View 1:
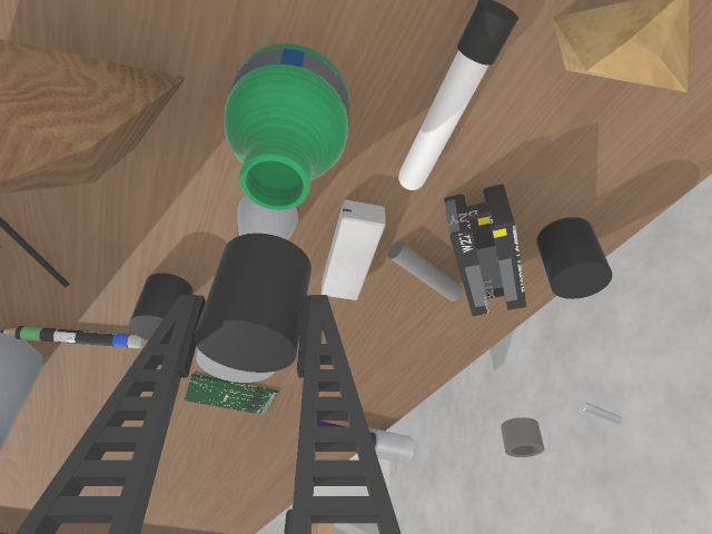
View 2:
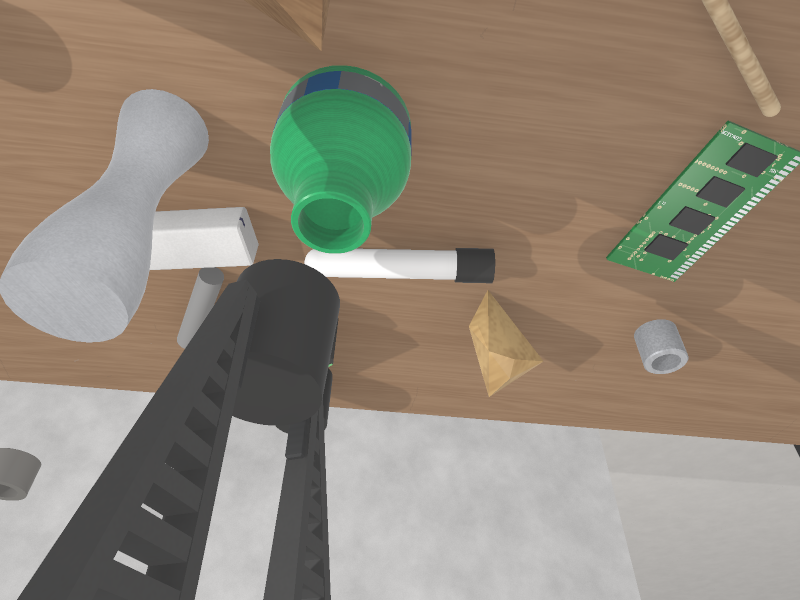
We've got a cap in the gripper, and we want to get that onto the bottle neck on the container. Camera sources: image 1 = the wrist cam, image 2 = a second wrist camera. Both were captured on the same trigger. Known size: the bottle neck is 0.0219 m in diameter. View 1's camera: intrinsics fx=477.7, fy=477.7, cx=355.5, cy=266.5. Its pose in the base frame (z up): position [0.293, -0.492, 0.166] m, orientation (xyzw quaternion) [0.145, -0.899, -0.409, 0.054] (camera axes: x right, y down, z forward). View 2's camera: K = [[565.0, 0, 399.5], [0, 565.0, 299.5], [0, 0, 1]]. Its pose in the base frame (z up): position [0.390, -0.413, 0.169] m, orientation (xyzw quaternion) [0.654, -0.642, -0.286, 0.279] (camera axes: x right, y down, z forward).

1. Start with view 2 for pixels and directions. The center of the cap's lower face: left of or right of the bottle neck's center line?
left
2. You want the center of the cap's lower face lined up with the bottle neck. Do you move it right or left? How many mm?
7.4 mm right
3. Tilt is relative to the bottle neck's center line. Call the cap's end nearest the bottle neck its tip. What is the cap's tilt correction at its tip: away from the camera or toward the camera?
The tip needs 2° toward the camera.
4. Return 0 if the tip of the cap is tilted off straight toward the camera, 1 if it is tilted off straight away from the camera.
1
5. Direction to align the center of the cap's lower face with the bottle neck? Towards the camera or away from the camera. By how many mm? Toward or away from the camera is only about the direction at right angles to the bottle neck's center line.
4.6 mm towards
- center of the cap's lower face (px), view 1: [267, 263]
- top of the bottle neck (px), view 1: [274, 184]
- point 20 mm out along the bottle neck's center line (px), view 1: [265, 229]
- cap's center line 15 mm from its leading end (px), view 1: [256, 305]
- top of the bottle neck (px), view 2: [331, 225]
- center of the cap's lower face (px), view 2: [288, 298]
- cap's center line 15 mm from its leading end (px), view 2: [275, 344]
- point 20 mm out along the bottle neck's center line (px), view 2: [323, 276]
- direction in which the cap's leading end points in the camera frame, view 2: [0.06, -0.70, 0.71]
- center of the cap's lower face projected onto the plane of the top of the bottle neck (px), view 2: [301, 232]
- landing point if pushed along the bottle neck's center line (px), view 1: [278, 205]
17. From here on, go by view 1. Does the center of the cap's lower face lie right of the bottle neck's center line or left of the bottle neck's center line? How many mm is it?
2.5 mm right
